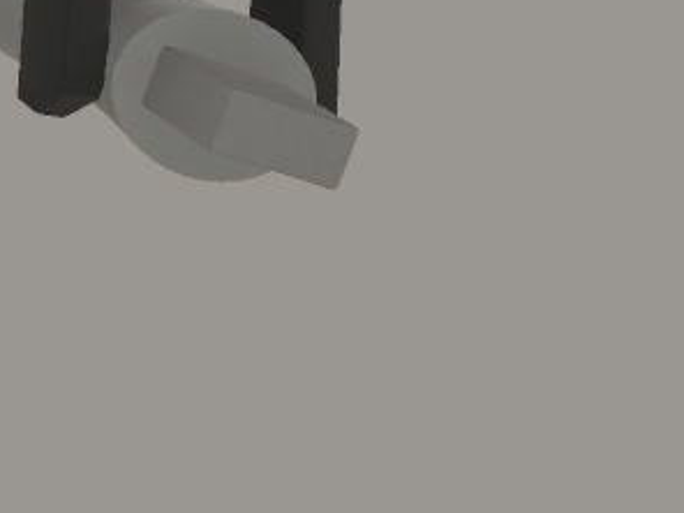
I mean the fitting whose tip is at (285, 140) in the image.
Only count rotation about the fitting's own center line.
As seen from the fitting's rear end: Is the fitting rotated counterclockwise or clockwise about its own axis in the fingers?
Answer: counterclockwise
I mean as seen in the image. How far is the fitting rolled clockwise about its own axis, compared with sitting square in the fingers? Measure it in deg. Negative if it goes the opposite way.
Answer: 8.3
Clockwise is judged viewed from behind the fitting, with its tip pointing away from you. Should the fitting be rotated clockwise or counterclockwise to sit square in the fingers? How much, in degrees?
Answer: clockwise, 8.3°
